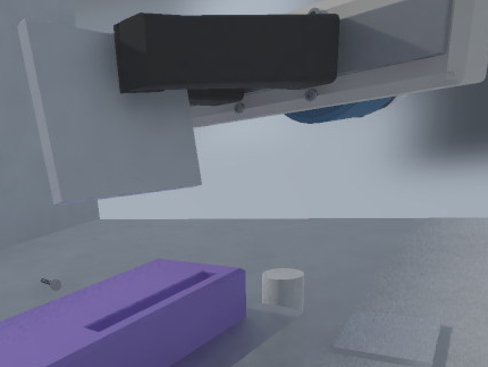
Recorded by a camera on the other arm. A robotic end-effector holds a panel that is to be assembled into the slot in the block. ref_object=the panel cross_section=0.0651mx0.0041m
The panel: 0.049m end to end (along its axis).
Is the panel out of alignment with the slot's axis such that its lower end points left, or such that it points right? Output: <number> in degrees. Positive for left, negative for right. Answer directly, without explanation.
-5

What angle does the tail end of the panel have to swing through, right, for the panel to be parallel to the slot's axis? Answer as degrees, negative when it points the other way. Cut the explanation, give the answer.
5

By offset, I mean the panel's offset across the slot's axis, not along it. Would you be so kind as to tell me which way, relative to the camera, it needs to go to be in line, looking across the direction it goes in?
Away from the camera

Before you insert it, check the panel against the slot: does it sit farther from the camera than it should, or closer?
Closer

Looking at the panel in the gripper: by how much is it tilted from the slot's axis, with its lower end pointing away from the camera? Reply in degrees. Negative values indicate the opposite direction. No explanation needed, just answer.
-10

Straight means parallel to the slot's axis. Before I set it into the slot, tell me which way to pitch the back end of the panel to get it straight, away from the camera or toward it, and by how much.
Toward the camera by 10°

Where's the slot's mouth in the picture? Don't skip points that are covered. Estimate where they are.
(159,296)

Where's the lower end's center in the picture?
(137,193)

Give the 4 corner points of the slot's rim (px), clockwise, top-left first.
(85,326), (204,270), (218,272), (98,331)

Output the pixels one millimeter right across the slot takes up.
2.8

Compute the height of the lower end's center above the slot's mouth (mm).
38.0

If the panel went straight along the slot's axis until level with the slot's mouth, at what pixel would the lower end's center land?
(147,302)

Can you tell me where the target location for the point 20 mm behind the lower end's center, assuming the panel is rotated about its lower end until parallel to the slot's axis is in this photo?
(131,128)
